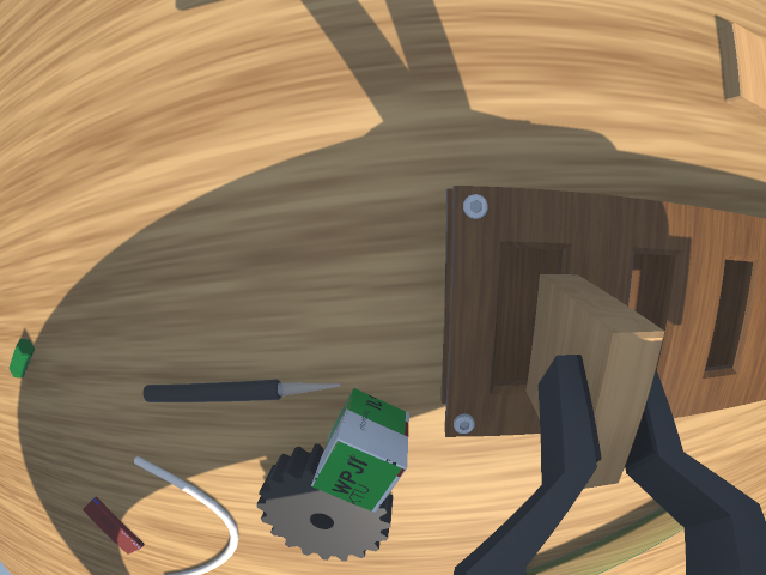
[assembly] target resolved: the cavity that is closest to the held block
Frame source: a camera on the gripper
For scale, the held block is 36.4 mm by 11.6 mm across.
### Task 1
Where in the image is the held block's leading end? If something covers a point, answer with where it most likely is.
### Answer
(551, 334)
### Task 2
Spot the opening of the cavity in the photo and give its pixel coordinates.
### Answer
(531, 322)
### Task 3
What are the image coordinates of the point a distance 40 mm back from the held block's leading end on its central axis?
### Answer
(610, 407)
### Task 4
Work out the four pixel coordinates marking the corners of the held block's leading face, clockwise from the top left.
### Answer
(541, 276), (573, 277), (557, 385), (528, 386)
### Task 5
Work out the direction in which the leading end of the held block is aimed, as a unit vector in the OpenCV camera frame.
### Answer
[0.04, -0.28, 0.96]
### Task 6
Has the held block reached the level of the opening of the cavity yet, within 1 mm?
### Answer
Yes
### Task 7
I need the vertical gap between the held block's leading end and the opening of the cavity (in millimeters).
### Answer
1 mm
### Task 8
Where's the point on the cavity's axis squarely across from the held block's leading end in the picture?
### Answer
(532, 323)
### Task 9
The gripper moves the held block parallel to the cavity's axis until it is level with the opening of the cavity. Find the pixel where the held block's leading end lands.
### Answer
(550, 333)
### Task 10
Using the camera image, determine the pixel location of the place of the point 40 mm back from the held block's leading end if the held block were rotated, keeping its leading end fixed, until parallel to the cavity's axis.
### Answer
(612, 399)
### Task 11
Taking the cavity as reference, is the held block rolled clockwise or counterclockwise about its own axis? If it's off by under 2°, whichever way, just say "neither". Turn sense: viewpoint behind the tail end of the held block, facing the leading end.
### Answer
neither
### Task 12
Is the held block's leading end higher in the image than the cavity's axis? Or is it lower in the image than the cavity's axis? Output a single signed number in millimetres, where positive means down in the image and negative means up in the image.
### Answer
3
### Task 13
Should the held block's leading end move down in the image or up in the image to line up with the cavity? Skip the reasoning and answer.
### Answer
Up
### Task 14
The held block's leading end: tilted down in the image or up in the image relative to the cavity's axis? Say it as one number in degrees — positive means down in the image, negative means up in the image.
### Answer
-3
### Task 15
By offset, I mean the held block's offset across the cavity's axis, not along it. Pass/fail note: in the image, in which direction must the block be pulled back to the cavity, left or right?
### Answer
Left
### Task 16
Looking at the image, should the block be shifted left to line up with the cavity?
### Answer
Yes
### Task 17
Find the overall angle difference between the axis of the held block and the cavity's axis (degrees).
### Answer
3°
